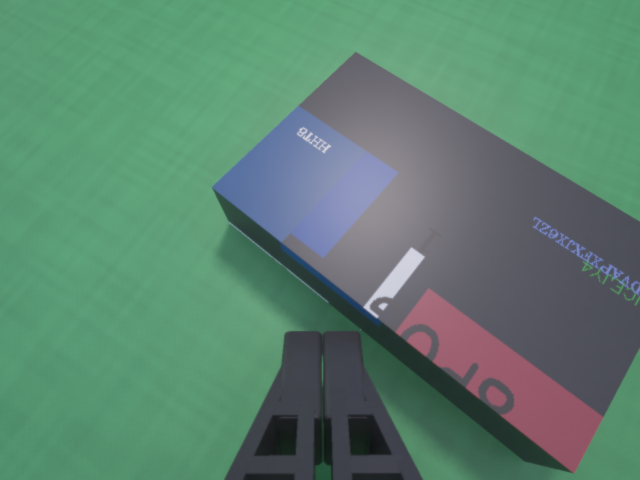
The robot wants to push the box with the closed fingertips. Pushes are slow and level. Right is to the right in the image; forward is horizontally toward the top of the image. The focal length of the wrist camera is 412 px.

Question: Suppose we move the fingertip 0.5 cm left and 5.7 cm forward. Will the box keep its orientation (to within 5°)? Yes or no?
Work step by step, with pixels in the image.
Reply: The push goes from (322, 355) to (306, 177).
In the image, it goes mostly up.
The center of mass is at (431, 235).
The push's line passes left of the center of mass.
Pushing up, left of the center of mass, turns it clockwise.
Answer: No
